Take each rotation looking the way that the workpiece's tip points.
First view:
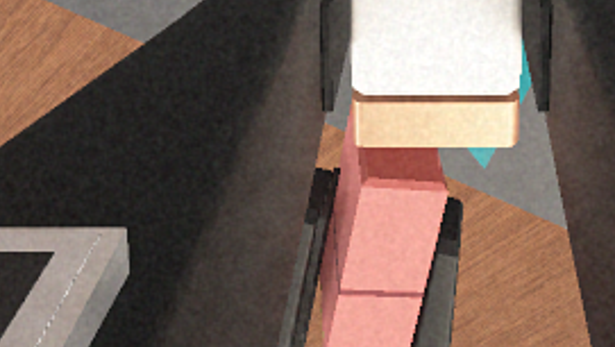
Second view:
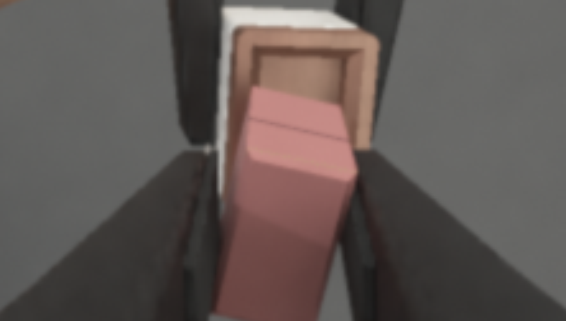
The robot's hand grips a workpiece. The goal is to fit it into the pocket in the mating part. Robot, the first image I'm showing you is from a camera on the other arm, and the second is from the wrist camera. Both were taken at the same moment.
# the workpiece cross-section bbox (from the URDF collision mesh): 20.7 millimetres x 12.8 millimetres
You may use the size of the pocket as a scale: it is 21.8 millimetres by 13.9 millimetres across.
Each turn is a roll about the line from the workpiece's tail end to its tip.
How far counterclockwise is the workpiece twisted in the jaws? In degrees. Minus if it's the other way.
-14
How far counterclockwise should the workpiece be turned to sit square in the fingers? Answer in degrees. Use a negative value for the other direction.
14
